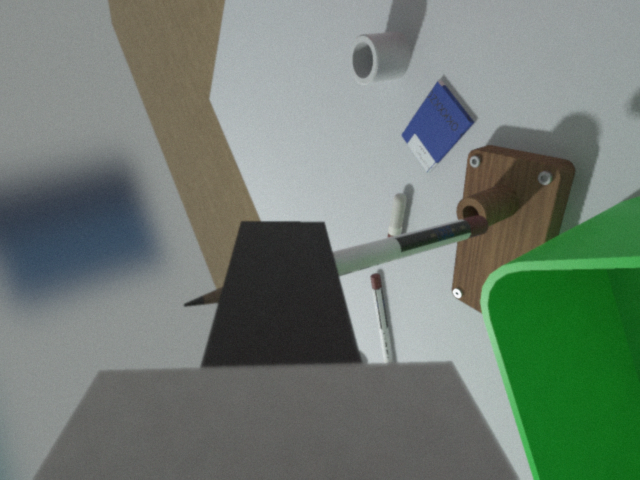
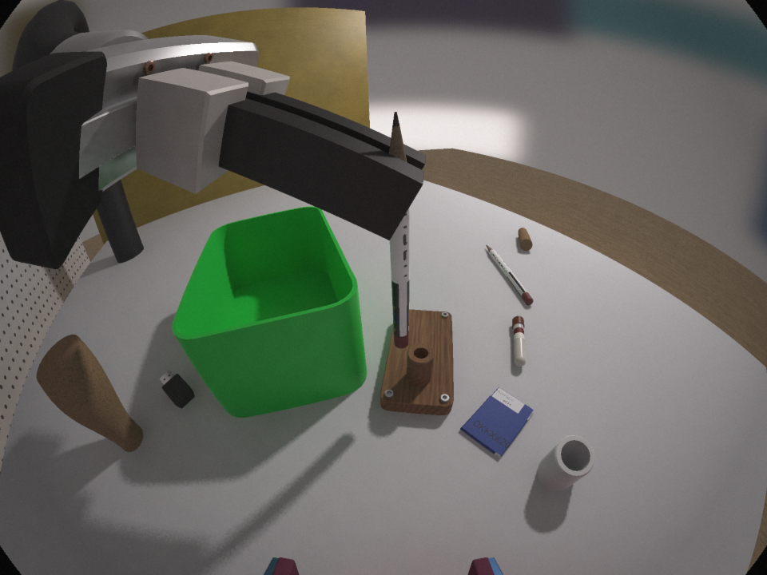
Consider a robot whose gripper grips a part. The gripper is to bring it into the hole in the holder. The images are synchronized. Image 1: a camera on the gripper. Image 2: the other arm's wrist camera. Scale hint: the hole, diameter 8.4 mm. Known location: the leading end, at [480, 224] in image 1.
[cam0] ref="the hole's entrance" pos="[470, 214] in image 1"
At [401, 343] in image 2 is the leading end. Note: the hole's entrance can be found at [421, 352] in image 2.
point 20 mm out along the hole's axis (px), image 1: [437, 228]
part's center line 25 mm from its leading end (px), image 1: [437, 236]
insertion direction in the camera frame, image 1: [0.84, -0.31, 0.44]
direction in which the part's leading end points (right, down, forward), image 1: [0.85, -0.19, 0.50]
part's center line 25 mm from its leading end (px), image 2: [401, 312]
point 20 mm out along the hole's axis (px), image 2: [423, 327]
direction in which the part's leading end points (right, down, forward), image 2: [0.05, 0.74, 0.67]
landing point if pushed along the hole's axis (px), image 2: [401, 354]
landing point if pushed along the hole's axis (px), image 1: [494, 218]

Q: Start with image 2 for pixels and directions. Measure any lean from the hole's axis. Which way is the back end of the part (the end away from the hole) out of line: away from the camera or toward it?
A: Toward it

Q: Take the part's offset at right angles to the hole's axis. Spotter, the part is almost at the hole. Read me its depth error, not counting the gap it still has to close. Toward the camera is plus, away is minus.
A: +2 mm
